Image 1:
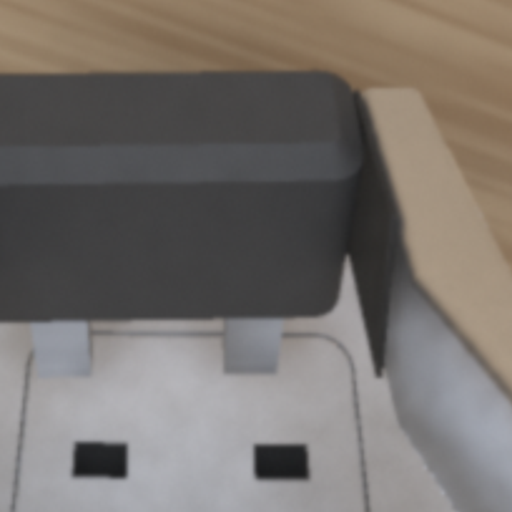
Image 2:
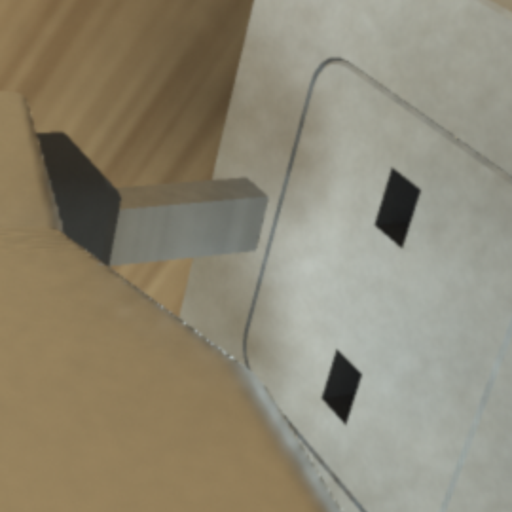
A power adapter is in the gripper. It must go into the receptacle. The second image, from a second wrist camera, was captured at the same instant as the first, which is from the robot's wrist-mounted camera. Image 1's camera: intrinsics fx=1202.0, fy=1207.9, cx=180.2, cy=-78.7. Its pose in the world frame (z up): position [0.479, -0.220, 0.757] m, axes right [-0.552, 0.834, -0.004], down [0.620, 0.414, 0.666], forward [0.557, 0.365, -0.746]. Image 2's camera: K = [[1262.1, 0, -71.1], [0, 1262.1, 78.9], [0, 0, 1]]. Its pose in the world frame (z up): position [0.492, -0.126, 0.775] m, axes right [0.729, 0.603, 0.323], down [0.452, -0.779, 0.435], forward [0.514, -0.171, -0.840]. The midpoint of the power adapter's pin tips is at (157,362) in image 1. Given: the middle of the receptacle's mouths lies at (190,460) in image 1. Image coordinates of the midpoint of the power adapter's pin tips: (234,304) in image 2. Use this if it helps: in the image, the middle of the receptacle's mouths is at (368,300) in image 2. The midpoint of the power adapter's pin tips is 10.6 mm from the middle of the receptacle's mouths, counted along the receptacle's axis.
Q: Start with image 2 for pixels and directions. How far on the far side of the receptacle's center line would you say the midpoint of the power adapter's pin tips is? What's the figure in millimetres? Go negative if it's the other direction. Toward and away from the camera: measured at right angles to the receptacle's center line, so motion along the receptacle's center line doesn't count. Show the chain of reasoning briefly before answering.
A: Image 2: tip at (234,304), receptacle at (368,300)
Image 1: tip at (157,362), receptacle at (190,460)
Let g be the gap along the axis, d the offset away from image 2's camera, and s the offset downward in image 2
s ≈ -1.3 mm
In image 2 it looks 13.3 mm out along the axis: 0.79 g + 0.61 d = 13.3
In image 1 it looks -4.4 mm across the axis (right is positive): -0.66 d - 0.75 s = -4.4
Solving: g = 10.5 mm, d = 8.1 mm
Answer: 8.1
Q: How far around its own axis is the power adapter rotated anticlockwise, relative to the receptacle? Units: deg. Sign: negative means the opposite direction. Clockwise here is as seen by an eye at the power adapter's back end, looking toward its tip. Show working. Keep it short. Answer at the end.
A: Across its tip, its midline runs from (208,413) to (261,186)
Matched to the receptacle, that would run from (206,410) to (263,188)
So it's rolled about 1° anticlockwise
Answer: 1
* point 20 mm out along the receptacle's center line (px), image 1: (193,379)
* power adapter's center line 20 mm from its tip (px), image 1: (156,268)
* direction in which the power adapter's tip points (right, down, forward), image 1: [-0.01, 0.75, 0.66]
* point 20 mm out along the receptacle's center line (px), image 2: (197,322)
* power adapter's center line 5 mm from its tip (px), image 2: (192,309)
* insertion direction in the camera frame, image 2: [0.94, -0.04, 0.34]
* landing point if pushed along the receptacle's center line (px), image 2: (318,294)
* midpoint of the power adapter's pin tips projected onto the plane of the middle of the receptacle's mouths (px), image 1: (158,404)
